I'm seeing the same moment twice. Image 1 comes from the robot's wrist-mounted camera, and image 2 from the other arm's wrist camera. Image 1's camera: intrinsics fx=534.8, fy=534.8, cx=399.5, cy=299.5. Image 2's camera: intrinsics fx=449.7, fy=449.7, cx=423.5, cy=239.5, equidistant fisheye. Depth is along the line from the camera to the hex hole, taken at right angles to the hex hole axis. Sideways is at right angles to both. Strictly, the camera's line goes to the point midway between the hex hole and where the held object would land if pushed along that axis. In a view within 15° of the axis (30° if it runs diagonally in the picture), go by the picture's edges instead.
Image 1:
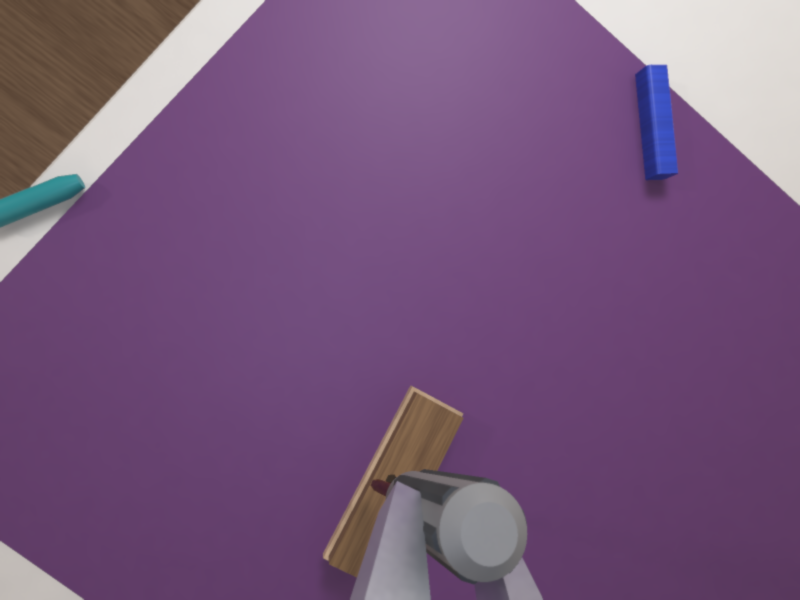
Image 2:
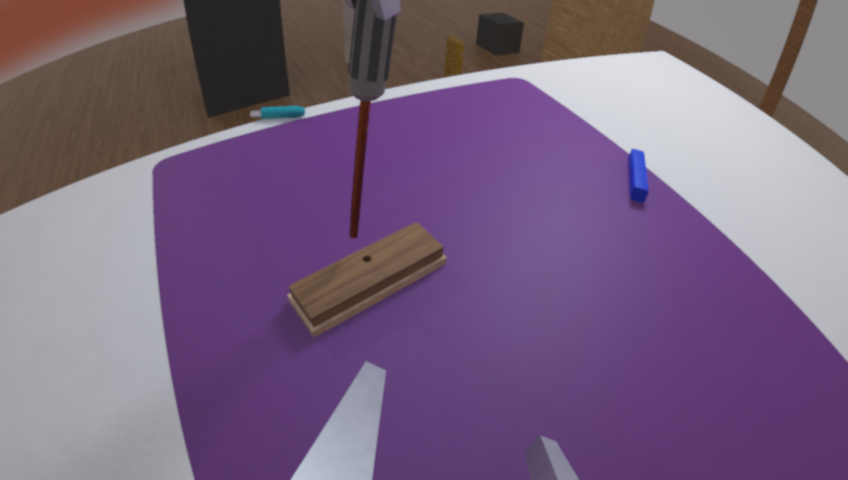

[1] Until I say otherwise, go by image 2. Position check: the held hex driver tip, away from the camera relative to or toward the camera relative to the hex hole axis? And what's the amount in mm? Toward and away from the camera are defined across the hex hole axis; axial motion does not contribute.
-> away, 5.9 mm

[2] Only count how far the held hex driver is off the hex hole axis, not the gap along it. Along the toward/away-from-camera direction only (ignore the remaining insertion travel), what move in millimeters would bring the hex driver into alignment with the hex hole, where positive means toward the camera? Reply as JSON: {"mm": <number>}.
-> {"mm": 5.9}

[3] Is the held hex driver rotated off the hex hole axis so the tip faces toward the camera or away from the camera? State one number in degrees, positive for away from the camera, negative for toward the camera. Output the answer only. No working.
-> -9.7

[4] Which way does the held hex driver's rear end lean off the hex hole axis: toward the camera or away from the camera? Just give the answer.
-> away

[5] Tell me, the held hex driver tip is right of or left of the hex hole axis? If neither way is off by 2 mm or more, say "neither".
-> left

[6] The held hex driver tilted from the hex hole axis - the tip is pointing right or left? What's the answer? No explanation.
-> left

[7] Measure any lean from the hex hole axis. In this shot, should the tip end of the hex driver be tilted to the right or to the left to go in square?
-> It should be tilted to the right.
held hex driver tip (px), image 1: (376, 484)
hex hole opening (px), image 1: (391, 480)
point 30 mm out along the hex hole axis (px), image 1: (402, 500)
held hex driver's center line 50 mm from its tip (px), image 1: (396, 493)
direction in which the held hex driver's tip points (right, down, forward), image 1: [-0.18, 0.27, 0.95]
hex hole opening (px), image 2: (367, 258)
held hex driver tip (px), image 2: (353, 236)
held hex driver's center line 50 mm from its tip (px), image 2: (360, 148)
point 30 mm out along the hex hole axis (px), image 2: (364, 217)
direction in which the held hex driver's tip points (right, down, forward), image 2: [-0.15, 0.82, 0.56]
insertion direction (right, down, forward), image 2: [-0.05, 0.71, 0.71]
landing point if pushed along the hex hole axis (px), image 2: (354, 251)
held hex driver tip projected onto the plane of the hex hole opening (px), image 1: (372, 477)

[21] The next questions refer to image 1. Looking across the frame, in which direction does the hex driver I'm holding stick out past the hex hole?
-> To the left.

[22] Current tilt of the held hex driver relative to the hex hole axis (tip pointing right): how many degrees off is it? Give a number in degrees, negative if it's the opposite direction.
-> -6.3

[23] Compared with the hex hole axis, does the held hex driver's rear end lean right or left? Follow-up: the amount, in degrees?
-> right, 6.3°
